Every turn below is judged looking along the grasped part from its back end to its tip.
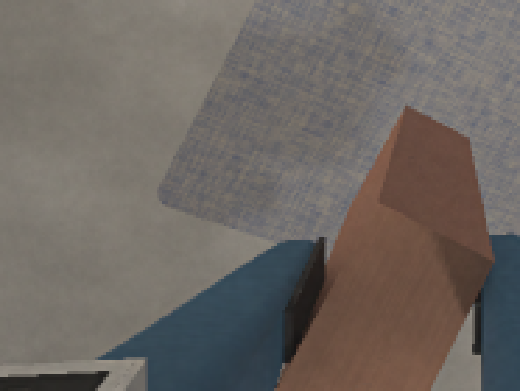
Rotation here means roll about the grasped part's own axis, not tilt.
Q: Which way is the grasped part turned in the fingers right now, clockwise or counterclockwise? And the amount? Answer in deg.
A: 28° clockwise
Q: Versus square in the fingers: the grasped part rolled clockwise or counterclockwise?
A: Clockwise
